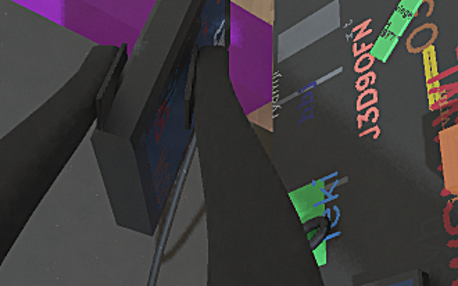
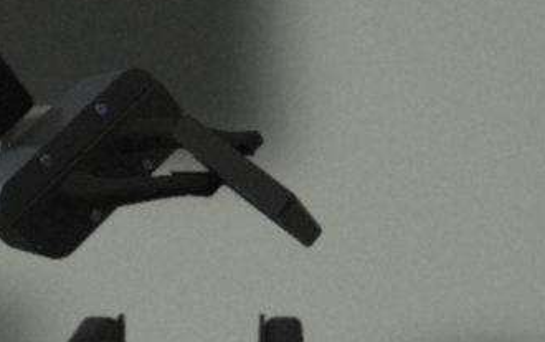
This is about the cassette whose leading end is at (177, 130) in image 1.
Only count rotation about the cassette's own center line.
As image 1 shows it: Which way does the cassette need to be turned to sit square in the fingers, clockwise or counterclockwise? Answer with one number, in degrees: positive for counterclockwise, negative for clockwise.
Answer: 18
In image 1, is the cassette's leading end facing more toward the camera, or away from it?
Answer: away
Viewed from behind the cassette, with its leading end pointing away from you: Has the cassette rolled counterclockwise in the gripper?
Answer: no
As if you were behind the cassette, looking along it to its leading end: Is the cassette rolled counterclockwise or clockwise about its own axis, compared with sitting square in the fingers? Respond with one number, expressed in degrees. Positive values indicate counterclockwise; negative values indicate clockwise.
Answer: -18
